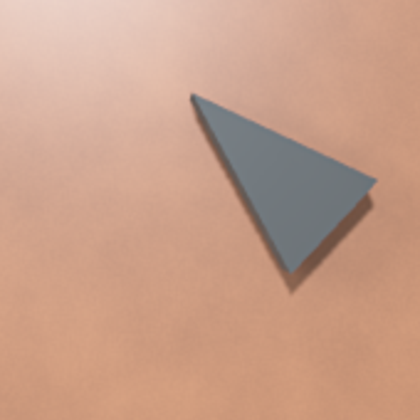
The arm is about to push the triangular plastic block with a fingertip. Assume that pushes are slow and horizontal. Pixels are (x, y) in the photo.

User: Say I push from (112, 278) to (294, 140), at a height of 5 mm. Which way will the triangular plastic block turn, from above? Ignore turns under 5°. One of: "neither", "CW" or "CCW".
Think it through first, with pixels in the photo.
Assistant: In the photo, it goes mostly right.
The center of mass is at (282, 182).
The push's line passes above the center of mass.
Pushing right, above the center of mass, turns it clockwise.
Answer: CW
